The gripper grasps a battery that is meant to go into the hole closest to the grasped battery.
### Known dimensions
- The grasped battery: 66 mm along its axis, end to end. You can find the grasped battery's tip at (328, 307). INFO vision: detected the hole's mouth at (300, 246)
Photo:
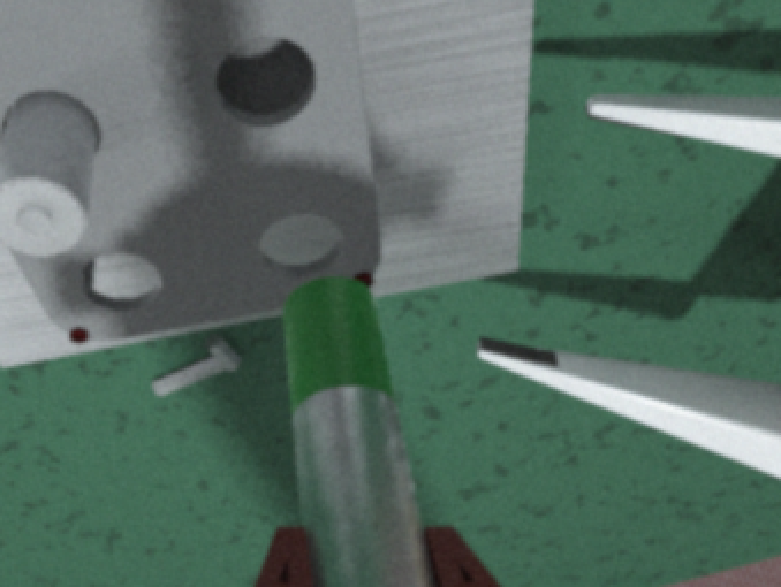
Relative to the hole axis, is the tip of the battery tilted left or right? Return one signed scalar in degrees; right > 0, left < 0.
2
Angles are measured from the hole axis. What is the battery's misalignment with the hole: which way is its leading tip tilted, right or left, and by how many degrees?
Right, 2 degrees
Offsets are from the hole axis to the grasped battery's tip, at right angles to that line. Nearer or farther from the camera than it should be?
nearer
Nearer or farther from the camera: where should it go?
farther
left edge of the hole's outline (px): (259, 254)
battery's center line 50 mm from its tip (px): (363, 543)
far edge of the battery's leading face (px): (334, 337)
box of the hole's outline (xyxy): [259, 214, 342, 276]
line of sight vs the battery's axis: 47°
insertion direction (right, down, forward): [-0.04, -0.71, 0.70]
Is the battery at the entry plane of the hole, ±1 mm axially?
no
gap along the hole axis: 31.2 mm
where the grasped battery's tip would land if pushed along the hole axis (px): (309, 208)
